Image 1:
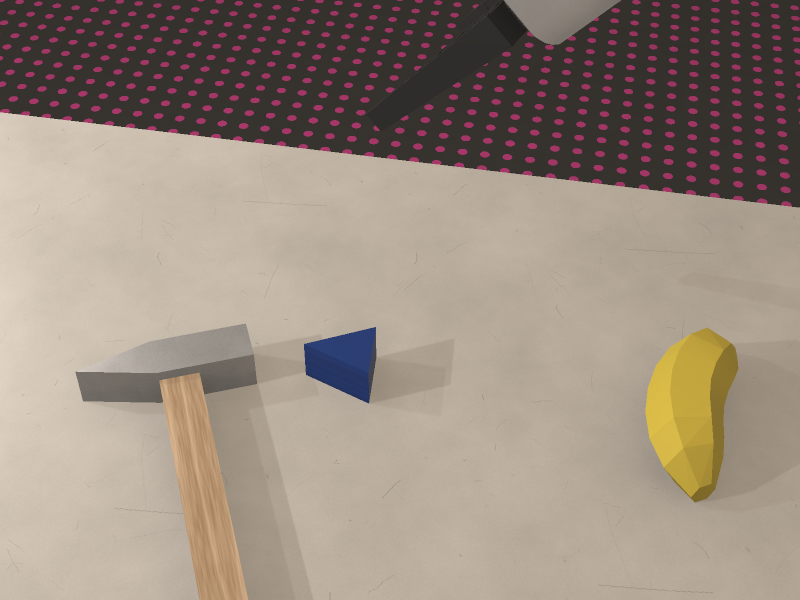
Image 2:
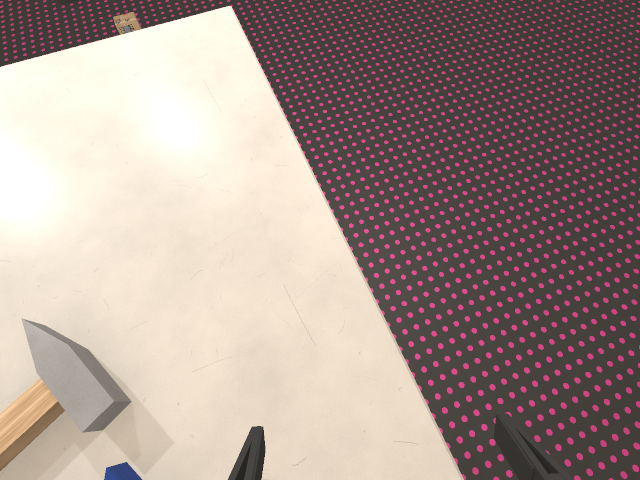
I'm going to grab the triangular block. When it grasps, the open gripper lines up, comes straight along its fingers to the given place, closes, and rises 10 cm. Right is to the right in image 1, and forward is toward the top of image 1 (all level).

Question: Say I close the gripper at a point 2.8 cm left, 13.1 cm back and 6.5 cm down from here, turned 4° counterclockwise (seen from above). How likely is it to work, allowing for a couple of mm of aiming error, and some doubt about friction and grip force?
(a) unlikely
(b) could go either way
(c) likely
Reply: a
